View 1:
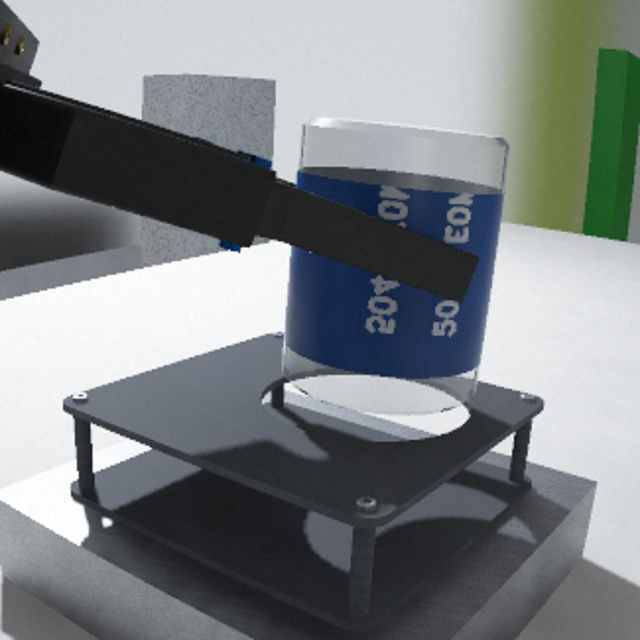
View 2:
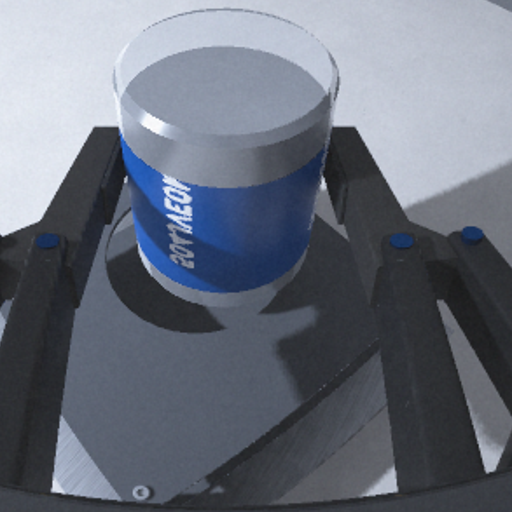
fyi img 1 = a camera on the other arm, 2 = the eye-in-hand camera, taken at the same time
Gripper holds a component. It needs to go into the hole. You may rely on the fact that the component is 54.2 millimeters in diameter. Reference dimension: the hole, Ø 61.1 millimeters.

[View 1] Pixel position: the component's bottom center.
(378, 381)
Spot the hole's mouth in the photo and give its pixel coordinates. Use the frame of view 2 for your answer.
(196, 251)
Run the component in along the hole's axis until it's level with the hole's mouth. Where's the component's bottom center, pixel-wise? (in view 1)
(376, 410)
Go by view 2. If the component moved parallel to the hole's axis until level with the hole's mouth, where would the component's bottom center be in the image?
(222, 251)
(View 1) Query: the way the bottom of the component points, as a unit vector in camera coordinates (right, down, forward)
[-0.09, 0.93, 0.35]
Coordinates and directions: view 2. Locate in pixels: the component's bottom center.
(222, 237)
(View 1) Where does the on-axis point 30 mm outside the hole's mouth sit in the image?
(372, 299)
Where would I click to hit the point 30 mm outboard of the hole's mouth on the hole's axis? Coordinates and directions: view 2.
(192, 198)
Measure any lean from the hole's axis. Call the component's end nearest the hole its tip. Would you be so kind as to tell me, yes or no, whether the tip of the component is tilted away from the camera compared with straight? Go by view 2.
No
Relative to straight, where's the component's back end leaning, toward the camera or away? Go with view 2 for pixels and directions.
It's leaning away from the camera.
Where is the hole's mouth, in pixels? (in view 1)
(366, 400)
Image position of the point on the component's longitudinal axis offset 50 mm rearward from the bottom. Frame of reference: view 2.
(225, 125)
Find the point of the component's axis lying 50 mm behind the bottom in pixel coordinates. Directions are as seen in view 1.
(398, 202)
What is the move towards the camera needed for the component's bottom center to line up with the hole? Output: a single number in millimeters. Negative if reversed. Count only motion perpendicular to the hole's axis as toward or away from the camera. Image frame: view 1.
-8.2
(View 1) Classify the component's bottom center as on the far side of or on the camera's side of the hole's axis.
Camera's side
